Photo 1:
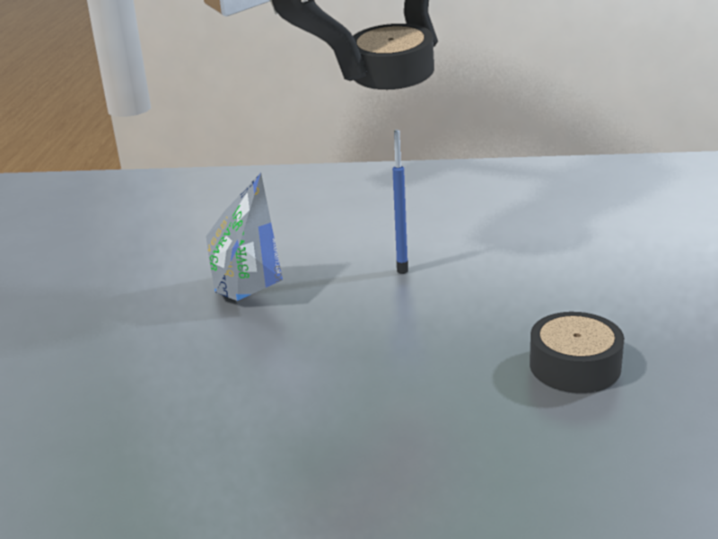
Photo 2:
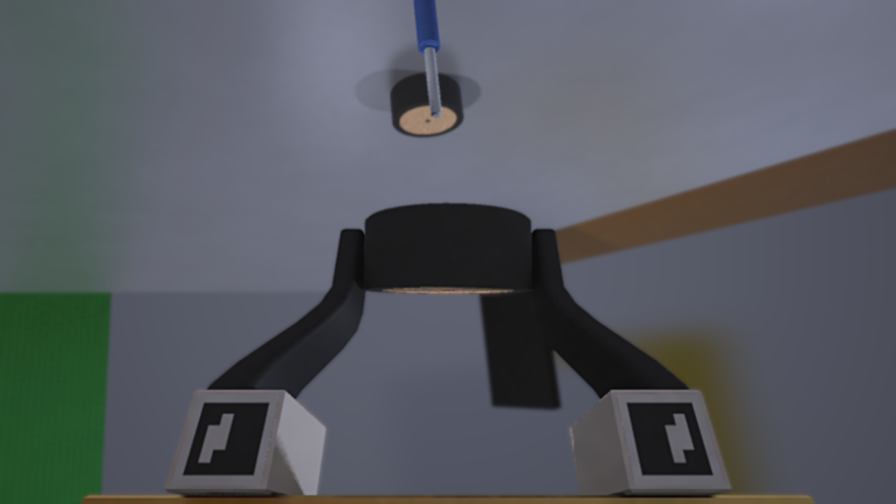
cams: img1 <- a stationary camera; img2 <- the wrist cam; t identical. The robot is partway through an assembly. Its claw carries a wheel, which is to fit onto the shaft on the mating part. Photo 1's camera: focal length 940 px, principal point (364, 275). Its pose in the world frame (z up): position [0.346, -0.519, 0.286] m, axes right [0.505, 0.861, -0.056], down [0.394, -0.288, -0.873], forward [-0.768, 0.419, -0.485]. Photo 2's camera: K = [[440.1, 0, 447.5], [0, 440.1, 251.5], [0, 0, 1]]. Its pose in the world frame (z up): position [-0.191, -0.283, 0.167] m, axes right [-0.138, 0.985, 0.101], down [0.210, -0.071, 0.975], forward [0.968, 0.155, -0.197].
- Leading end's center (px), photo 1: (393, 72)
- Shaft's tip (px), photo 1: (396, 130)
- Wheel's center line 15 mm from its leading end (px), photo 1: (390, 46)
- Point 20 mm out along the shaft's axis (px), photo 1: (395, 95)
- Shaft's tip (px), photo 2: (436, 116)
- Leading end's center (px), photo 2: (448, 221)
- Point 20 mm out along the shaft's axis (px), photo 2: (443, 181)
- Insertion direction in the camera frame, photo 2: [-0.10, -0.98, 0.20]
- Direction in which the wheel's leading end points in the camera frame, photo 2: [0.00, -0.99, 0.13]
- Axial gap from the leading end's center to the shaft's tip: 32.3 mm
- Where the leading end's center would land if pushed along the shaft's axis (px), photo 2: (436, 113)
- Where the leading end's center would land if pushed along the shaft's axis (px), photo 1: (395, 129)

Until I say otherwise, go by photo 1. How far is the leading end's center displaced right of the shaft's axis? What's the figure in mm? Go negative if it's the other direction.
-0.7

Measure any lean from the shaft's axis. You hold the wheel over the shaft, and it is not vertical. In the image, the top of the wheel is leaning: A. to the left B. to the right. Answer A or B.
A

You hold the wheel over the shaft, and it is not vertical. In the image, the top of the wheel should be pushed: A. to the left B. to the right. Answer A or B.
B

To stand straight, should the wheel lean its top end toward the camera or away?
away

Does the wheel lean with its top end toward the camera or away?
toward

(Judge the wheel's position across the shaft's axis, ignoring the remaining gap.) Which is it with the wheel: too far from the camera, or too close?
Too far from the camera, 1.0 mm.

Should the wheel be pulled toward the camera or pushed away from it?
pulled

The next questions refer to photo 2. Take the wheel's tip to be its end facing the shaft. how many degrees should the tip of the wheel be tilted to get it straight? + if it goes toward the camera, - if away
-4°
